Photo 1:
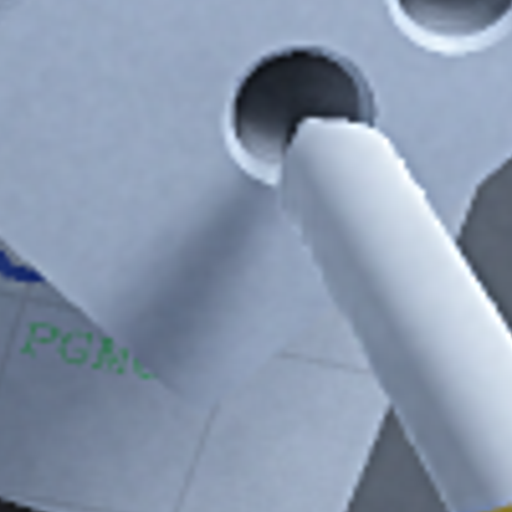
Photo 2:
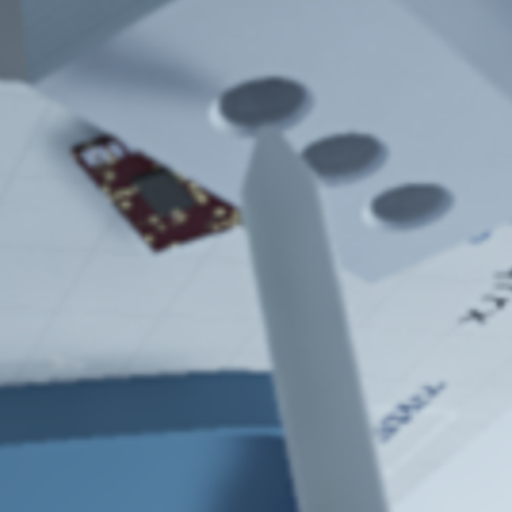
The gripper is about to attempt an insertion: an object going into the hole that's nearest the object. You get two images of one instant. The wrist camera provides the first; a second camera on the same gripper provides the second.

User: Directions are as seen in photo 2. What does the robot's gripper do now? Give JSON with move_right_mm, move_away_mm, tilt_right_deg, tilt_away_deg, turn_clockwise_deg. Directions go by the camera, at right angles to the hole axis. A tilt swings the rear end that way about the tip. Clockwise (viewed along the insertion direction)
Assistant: {"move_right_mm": -0.1, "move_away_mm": -0.2, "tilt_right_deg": -1, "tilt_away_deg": -2, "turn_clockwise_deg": 0}
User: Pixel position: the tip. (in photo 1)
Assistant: (311,132)
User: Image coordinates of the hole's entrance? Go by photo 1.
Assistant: (299,118)
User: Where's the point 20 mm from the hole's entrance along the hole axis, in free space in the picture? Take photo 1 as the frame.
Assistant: (369,261)
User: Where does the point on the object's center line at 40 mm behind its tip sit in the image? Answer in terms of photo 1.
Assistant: (490,436)
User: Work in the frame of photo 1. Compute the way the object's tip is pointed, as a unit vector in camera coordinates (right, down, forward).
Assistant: [-0.35, -0.57, 0.74]
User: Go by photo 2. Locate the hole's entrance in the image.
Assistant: (262,108)
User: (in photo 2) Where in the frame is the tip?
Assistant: (267,129)
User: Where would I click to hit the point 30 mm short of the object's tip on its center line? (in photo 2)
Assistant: (324,406)
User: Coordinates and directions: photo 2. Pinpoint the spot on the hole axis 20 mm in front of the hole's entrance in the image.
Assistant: (294,282)
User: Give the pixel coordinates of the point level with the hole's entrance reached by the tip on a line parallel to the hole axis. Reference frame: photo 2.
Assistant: (263,109)
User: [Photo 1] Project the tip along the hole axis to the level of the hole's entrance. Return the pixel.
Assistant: (302,115)
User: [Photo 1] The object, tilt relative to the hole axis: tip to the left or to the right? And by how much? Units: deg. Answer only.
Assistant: Left, 2.1 degrees
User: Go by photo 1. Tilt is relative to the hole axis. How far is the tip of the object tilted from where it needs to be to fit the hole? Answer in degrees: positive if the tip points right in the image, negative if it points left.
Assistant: -2.1°
